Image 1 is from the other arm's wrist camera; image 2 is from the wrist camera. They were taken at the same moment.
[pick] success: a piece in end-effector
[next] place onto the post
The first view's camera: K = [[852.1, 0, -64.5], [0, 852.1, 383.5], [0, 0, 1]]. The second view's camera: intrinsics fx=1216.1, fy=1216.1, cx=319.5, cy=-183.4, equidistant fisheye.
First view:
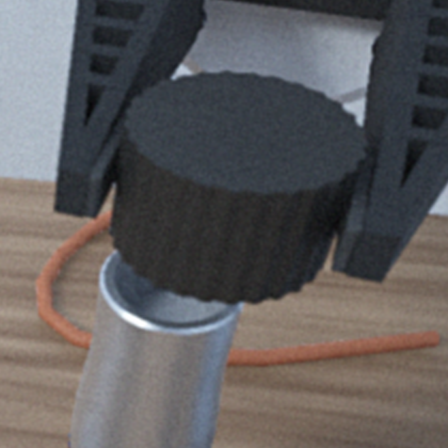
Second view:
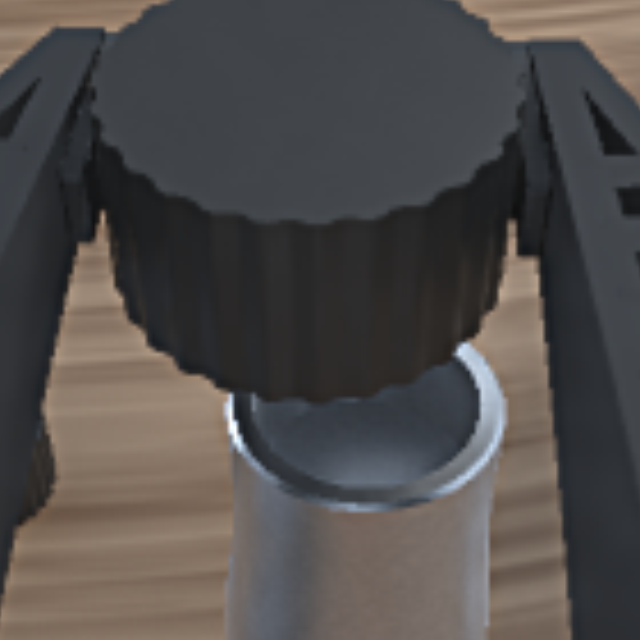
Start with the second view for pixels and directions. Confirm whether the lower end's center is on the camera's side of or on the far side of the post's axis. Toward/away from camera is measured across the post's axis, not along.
far side
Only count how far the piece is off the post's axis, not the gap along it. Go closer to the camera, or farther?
Closer.
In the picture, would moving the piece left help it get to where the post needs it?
No
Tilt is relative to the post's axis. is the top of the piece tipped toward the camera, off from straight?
yes
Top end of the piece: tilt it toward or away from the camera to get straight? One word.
away
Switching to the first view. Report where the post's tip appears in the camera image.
(172, 280)
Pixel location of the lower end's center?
(215, 235)
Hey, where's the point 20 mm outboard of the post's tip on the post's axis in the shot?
(198, 159)
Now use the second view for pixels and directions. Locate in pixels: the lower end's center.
(308, 254)
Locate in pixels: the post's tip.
(366, 399)
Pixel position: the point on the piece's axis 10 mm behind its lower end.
(307, 144)
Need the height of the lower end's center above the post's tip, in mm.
12
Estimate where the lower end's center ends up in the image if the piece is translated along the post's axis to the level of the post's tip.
(309, 367)
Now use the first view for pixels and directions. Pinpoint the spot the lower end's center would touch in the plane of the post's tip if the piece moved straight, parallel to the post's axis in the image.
(198, 302)
